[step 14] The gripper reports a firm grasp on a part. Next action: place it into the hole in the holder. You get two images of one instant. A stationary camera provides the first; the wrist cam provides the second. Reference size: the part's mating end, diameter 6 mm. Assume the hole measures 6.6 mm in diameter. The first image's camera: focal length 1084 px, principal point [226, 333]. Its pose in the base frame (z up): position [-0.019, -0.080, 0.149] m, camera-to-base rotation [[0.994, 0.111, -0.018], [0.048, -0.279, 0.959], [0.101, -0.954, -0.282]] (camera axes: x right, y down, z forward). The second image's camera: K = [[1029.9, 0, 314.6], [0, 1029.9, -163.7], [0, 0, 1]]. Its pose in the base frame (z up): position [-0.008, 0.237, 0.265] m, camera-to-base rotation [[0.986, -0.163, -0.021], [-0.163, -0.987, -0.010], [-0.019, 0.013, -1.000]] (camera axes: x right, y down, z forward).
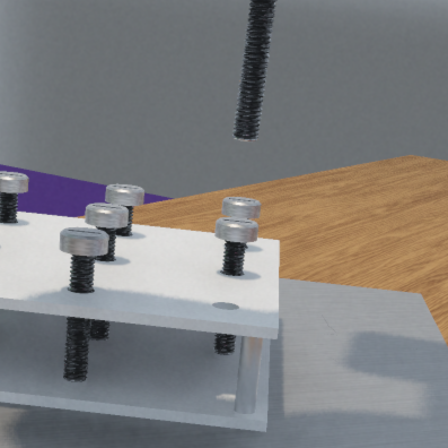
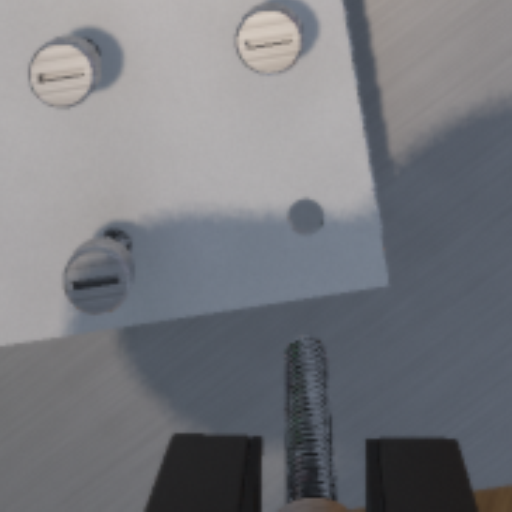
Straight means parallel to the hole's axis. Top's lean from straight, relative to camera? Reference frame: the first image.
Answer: 8.3° toward the camera.

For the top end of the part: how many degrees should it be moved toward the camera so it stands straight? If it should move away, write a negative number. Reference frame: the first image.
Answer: -8.3°

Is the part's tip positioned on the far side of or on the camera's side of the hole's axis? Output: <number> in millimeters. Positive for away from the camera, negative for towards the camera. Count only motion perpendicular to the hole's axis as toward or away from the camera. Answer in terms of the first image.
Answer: -3.9

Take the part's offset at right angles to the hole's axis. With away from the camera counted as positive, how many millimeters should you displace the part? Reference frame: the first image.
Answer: 3.9 mm
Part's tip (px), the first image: [245, 138]
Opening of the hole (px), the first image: [225, 305]
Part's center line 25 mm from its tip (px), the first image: [260, 24]
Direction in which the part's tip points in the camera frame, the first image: [-0.12, 0.90, 0.42]
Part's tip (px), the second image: [305, 353]
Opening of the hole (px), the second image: [306, 217]
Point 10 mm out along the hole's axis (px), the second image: [304, 239]
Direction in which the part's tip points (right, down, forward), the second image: [-0.03, -0.15, 0.99]
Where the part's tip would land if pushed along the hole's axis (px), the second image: [312, 238]
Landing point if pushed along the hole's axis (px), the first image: [227, 310]
